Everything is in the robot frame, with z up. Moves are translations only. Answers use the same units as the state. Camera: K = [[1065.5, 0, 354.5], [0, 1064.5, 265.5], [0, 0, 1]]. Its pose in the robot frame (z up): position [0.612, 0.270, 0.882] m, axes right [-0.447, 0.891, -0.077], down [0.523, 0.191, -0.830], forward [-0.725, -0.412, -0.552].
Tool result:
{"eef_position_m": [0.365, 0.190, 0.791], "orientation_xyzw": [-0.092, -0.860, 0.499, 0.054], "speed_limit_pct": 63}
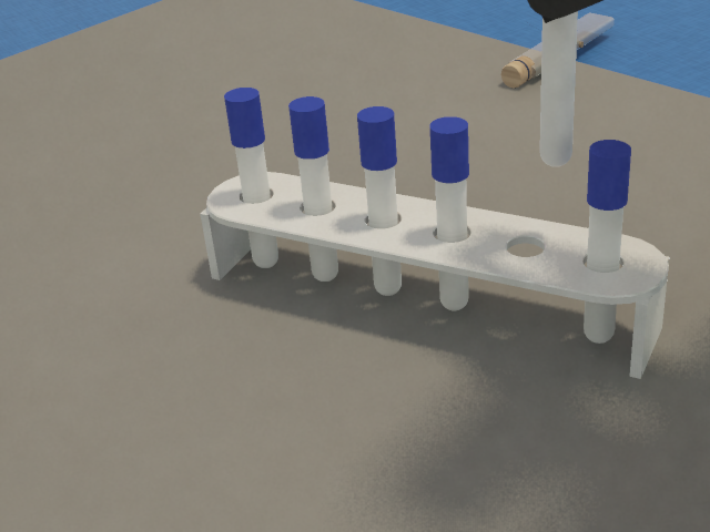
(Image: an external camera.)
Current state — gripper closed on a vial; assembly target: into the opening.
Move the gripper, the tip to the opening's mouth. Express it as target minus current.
[0.008, -0.005, -0.022]
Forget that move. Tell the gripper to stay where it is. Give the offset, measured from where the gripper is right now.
[0.000, 0.000, 0.000]
